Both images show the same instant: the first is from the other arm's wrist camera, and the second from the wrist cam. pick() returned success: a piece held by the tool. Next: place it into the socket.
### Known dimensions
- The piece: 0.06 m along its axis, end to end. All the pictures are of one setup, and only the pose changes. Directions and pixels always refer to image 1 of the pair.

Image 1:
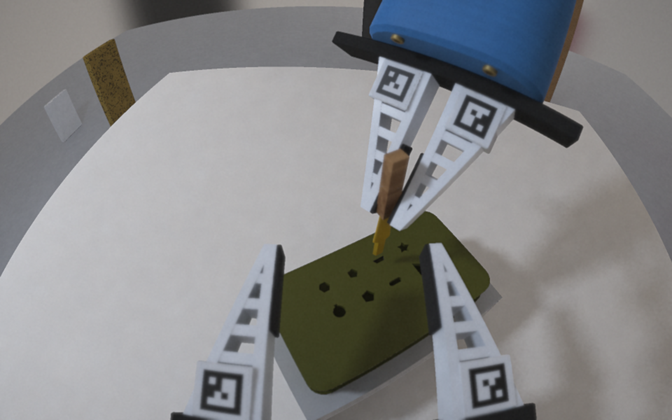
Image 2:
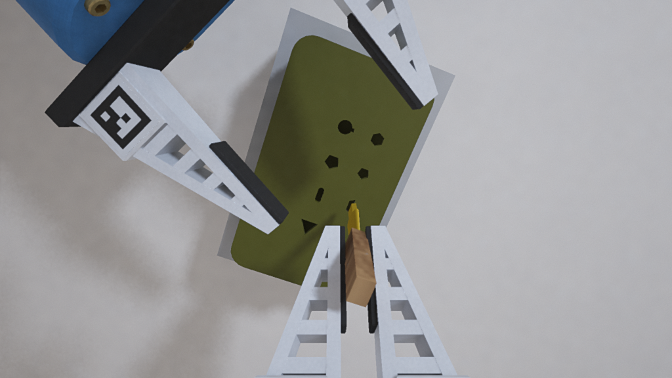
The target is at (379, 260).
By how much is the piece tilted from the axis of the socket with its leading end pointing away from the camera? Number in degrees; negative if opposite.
1
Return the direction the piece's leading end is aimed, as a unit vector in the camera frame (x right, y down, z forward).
[0.00, 0.64, 0.76]

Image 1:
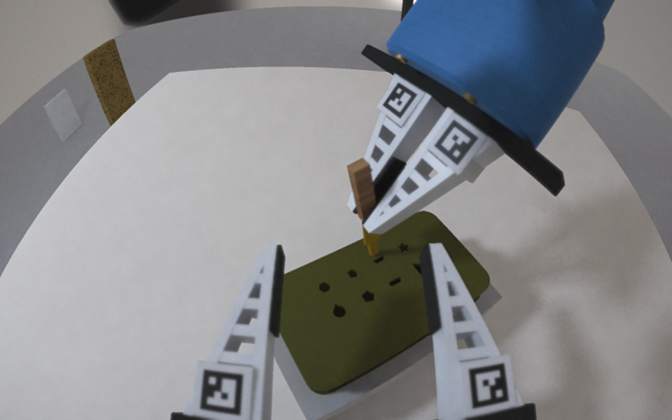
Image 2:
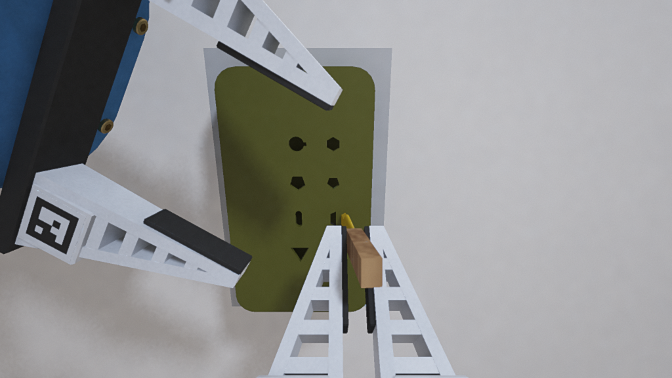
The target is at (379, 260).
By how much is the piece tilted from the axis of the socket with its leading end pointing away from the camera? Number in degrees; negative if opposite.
3
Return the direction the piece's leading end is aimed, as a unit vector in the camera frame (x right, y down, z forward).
[0.19, 0.64, 0.74]

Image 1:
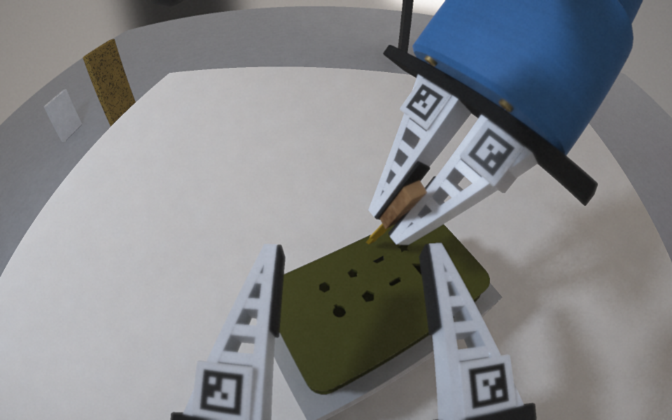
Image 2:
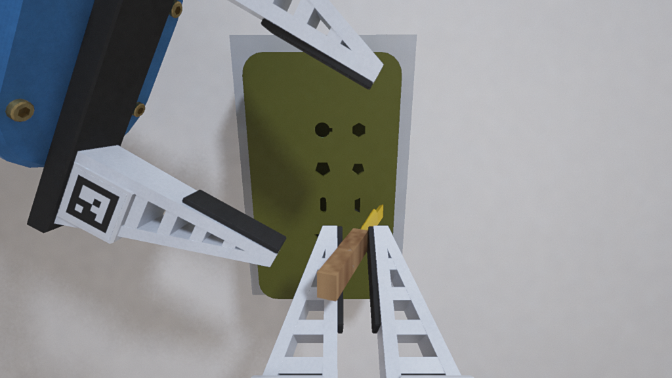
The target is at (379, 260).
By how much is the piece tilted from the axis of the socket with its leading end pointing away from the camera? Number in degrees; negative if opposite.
16
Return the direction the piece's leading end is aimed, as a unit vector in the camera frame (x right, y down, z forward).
[-0.15, 0.38, 0.91]
